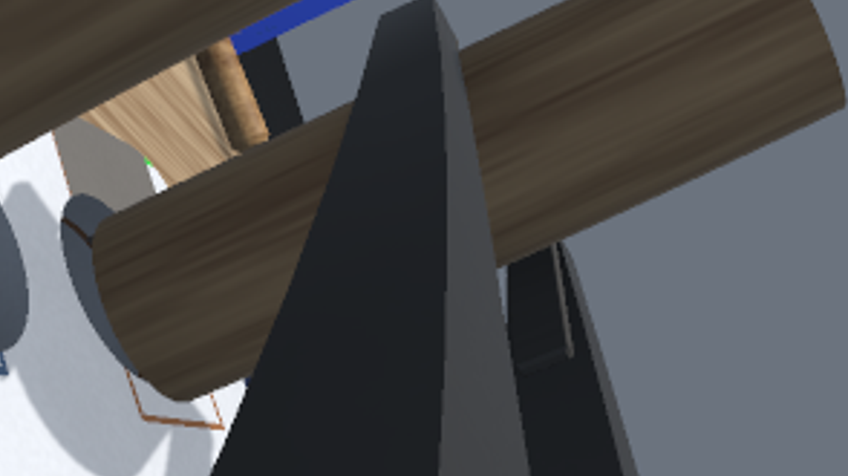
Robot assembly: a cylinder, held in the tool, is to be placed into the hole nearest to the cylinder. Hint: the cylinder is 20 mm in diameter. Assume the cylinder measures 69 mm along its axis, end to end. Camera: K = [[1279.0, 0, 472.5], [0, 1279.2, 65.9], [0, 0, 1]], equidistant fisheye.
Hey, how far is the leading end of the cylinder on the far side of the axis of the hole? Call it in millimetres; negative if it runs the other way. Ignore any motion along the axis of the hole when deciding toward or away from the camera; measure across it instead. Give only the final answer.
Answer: 3

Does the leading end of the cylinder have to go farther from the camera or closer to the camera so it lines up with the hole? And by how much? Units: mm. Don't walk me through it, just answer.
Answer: 3 mm closer

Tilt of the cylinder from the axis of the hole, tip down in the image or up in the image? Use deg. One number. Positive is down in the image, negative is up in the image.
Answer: -1.4

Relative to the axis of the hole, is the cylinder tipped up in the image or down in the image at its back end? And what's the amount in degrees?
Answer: 1.4° down

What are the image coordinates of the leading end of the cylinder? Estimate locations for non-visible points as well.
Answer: x=149, y=308

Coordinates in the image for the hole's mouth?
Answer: x=121, y=288

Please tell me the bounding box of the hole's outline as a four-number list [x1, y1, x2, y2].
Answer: [60, 194, 178, 384]

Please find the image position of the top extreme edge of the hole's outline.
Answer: x=77, y=194

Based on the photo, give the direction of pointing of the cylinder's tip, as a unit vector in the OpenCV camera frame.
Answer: [-0.90, 0.42, 0.10]

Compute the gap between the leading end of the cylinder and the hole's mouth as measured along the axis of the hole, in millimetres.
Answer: 0

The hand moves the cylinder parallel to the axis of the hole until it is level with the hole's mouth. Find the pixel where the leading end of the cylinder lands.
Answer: x=146, y=310

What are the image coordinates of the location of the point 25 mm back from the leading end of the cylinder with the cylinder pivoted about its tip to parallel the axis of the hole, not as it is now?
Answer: x=369, y=202
